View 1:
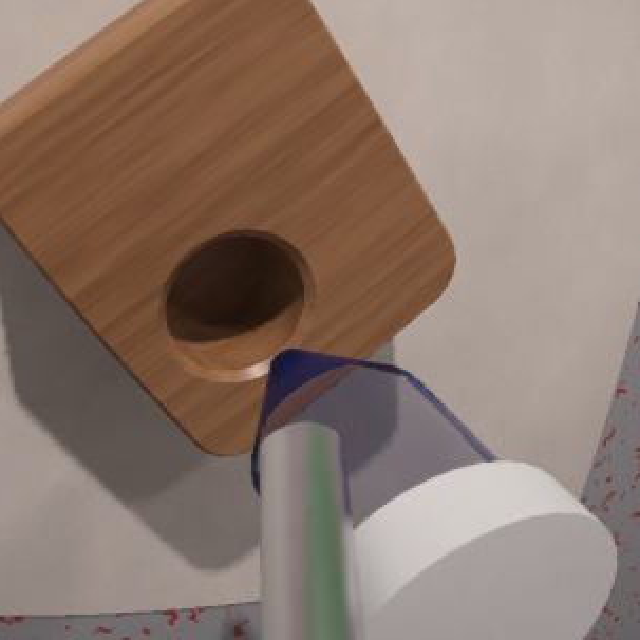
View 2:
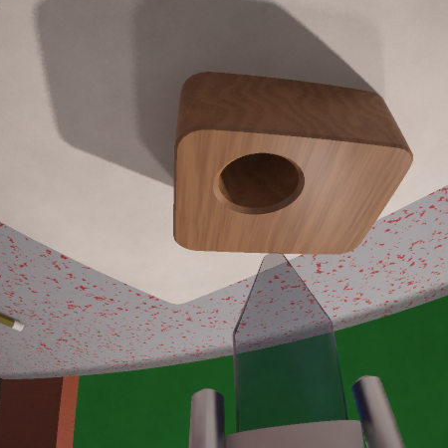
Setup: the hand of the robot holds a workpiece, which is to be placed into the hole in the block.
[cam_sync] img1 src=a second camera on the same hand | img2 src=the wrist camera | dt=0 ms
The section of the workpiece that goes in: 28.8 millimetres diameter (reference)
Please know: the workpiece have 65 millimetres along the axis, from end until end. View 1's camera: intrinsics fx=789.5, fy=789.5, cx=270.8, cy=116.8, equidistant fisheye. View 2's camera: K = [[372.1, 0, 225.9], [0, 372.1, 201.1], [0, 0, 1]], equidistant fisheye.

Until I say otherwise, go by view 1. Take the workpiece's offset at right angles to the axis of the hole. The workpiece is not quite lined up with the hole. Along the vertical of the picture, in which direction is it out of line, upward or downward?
Upward

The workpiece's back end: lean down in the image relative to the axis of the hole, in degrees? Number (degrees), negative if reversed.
+2

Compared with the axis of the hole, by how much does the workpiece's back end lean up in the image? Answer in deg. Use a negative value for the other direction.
-2
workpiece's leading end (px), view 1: (289, 366)
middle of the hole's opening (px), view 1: (239, 308)
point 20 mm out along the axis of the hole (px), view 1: (273, 348)
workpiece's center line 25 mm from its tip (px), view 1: (345, 446)
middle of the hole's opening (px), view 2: (259, 186)
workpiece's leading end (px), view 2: (274, 258)
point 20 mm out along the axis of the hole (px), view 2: (264, 230)
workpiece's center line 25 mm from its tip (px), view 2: (282, 329)
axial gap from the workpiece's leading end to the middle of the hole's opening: 31.4 mm
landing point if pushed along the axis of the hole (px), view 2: (265, 186)
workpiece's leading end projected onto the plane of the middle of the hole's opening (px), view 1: (233, 301)
